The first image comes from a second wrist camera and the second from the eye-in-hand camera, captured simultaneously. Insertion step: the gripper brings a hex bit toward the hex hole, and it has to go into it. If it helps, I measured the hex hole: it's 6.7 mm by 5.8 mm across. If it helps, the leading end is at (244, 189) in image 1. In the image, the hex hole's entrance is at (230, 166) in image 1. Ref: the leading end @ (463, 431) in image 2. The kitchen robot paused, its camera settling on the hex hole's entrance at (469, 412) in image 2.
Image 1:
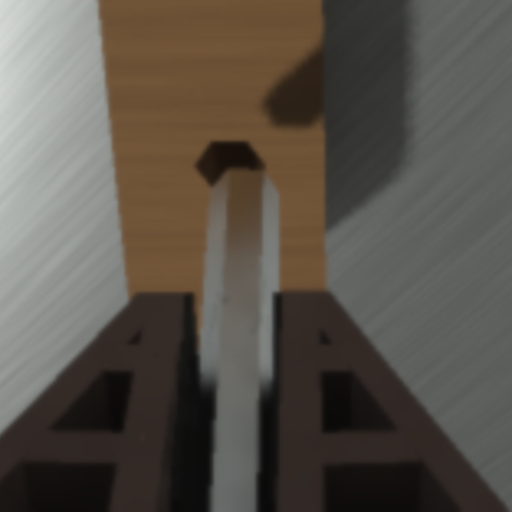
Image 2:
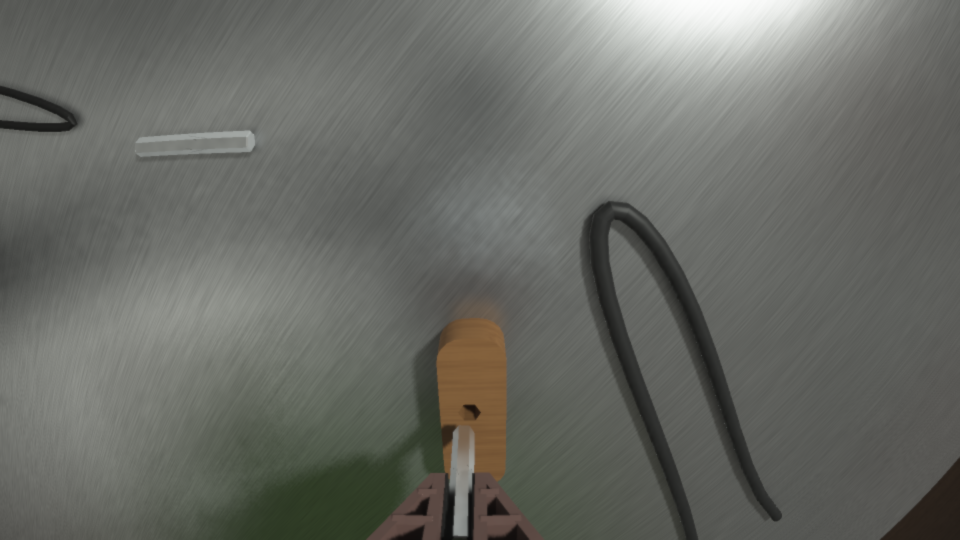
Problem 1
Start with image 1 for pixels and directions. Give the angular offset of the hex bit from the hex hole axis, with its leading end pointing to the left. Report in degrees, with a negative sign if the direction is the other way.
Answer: 0

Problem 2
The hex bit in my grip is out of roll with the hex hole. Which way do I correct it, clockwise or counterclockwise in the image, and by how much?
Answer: Counterclockwise, by 5°.

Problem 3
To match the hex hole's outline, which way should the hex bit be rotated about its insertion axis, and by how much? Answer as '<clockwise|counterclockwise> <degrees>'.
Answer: counterclockwise 5

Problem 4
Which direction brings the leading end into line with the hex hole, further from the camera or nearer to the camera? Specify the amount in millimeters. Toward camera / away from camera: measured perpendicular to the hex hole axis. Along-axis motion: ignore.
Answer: 2.4 mm further

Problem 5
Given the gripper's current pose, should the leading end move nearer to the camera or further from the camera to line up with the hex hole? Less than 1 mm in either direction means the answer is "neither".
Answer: Further

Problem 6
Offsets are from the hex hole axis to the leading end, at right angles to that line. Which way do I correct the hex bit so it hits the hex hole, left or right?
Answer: left

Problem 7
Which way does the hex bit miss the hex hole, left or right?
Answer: right
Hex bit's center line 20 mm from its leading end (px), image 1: (238, 349)
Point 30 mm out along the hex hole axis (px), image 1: (218, 404)
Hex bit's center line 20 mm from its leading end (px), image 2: (462, 480)
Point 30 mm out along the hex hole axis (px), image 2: (467, 484)
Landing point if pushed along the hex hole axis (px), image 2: (464, 418)
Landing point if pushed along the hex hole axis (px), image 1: (246, 146)
